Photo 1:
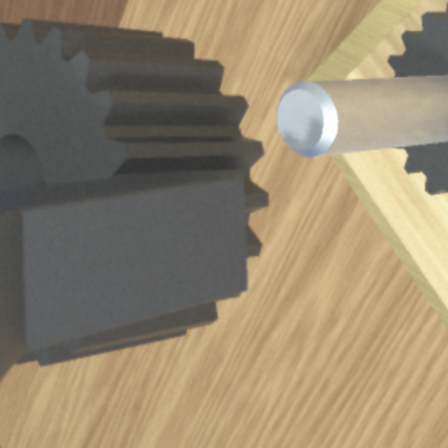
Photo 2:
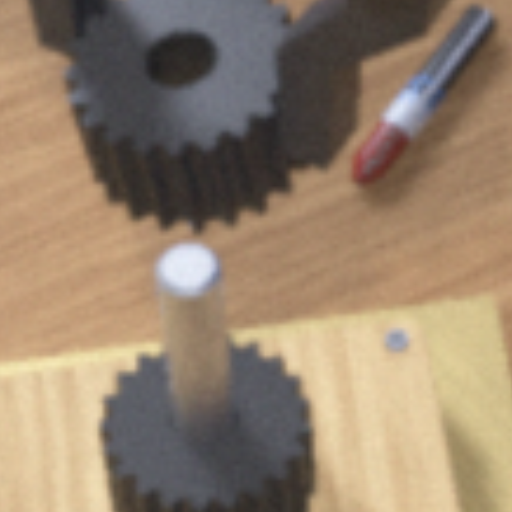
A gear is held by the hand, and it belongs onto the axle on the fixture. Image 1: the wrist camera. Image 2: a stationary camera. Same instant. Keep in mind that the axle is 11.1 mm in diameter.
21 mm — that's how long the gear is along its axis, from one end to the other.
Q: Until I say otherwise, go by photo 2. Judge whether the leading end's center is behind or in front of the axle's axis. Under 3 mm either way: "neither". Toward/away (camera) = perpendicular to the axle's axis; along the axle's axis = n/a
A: Behind

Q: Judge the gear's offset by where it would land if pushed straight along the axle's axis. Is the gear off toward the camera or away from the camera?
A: away from the camera

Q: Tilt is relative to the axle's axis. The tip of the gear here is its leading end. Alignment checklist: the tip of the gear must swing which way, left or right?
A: left

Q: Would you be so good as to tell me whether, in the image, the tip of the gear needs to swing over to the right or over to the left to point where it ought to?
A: It needs to swing 6° over to the left.
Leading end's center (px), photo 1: (145, 180)
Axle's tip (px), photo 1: (300, 119)
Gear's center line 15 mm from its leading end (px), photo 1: (54, 185)
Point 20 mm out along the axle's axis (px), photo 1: (198, 127)
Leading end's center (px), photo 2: (204, 139)
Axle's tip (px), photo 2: (188, 266)
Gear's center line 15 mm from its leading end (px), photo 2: (188, 82)
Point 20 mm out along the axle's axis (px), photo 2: (179, 193)
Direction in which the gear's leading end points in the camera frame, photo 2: [0.13, 0.59, 0.80]
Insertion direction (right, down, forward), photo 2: [0.02, 0.60, 0.80]
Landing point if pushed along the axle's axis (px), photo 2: (214, 242)
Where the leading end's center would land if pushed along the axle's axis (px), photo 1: (294, 162)

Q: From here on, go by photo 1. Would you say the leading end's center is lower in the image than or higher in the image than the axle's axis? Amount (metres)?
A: 0.0061 m lower

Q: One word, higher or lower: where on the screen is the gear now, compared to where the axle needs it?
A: lower
